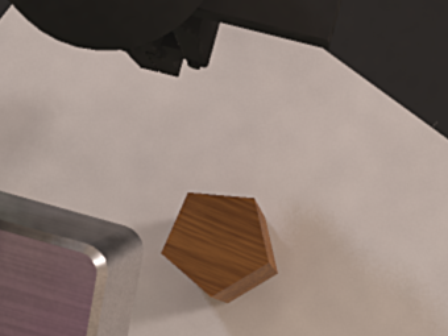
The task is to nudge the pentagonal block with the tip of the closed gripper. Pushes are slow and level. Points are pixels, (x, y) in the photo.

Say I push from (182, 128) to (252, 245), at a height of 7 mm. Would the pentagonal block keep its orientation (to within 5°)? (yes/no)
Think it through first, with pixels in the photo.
In the photo, it goes mostly down.
The center of mass is at (225, 247). Projected to the push's height, it's at (230, 252).
The push's line passes right of the center of mass.
Pushing down, right of the center of mass, turns it clockwise.
Answer: no
